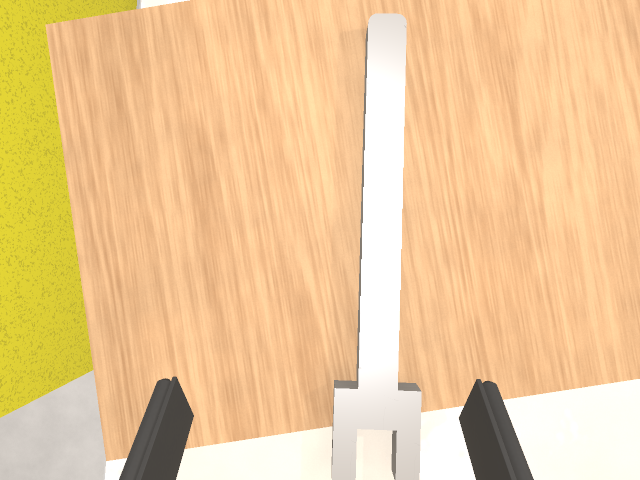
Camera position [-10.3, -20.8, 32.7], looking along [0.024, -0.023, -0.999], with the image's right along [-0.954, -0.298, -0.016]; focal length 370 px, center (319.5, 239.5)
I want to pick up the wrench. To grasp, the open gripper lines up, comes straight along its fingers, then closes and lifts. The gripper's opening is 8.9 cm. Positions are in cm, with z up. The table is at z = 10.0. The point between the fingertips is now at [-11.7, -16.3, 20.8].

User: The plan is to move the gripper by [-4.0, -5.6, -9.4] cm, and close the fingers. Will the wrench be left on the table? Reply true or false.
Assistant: false

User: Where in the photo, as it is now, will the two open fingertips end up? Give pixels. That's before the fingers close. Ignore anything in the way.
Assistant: [344, 259] and [500, 259]

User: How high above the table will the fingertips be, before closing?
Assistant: 1.4 cm
